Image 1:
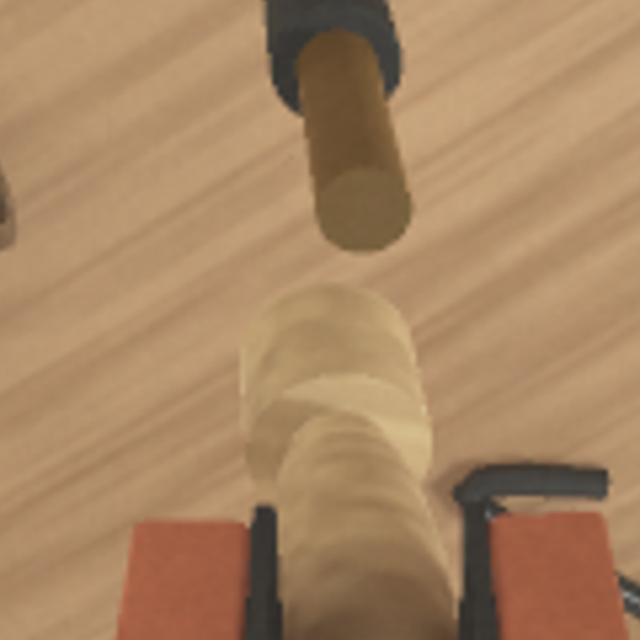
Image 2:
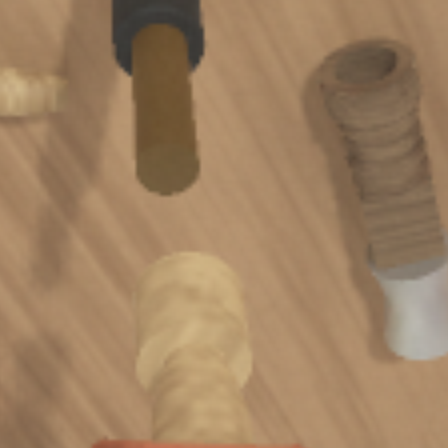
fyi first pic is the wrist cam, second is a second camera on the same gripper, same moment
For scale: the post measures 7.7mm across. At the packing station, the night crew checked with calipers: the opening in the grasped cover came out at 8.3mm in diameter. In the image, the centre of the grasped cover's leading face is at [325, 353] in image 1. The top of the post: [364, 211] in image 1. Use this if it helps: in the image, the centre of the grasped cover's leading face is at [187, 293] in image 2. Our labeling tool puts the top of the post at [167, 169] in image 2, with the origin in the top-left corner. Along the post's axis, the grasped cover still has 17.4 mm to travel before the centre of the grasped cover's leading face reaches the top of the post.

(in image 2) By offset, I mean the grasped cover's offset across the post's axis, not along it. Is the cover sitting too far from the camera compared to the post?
Yes

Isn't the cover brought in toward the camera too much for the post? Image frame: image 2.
No

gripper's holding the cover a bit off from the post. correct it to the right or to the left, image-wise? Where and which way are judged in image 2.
to the left

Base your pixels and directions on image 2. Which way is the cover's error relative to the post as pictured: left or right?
Right

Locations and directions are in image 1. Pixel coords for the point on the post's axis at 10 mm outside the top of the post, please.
[376, 274]

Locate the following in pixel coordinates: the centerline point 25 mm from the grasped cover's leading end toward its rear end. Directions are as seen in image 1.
[358, 585]

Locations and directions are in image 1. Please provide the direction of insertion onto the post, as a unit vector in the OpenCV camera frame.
[-0.09, -0.33, 0.94]

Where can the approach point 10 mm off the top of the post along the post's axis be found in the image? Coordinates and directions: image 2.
[171, 220]

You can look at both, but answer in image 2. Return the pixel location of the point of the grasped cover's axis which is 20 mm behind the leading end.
[200, 423]

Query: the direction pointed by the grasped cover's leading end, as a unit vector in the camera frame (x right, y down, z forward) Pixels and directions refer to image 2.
[-0.03, -0.69, 0.73]

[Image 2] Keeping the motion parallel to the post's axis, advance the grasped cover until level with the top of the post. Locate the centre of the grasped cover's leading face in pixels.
[180, 199]

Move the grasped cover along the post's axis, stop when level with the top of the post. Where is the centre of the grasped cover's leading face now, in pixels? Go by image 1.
[310, 236]

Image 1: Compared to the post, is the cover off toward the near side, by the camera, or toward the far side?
Toward the far side, 1 mm.

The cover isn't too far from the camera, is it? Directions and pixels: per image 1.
Yes, it is.

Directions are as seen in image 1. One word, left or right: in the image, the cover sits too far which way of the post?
left

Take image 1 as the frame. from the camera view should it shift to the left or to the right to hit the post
to the right
